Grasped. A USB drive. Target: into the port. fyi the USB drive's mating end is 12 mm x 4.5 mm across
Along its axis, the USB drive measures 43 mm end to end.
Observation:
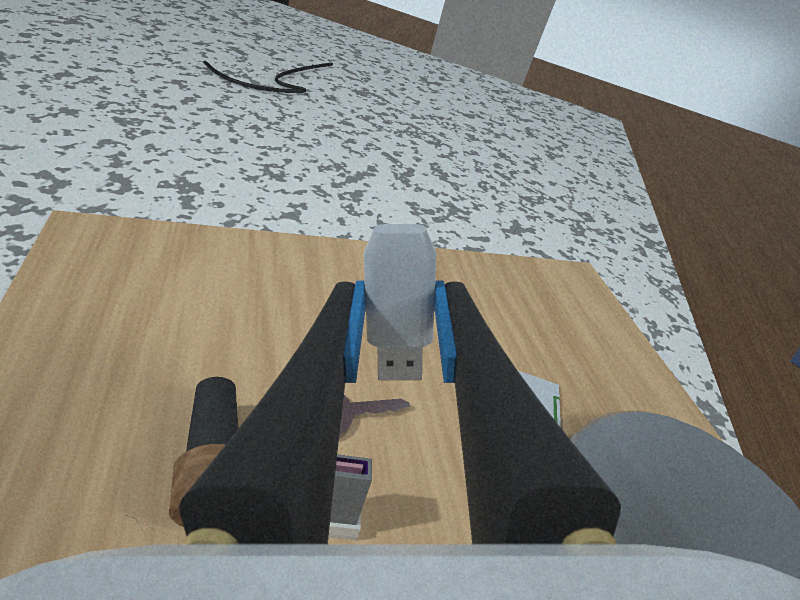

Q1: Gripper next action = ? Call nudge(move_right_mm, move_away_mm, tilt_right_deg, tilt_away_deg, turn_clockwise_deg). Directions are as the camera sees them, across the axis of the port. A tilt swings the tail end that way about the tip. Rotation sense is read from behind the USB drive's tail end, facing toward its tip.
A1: nudge(-6.6, -7.7, 15, -3, -3)
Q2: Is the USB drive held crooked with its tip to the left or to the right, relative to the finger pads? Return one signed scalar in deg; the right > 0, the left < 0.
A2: 0
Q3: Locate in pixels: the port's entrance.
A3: (347, 465)
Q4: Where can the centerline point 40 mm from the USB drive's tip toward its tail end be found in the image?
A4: (400, 238)
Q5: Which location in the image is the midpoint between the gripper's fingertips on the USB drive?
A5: (399, 292)
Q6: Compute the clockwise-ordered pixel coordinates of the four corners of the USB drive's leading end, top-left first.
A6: (378, 371), (421, 371), (422, 380), (377, 380)
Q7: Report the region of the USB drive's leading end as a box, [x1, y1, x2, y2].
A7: [377, 371, 422, 380]
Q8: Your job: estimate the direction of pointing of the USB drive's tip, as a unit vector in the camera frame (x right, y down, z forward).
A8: [0.00, 0.89, 0.47]
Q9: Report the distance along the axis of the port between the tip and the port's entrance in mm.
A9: 32.5 mm
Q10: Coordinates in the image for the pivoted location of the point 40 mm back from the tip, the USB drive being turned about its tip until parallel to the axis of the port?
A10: (441, 250)
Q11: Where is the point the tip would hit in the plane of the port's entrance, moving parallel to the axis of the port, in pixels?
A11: (374, 452)
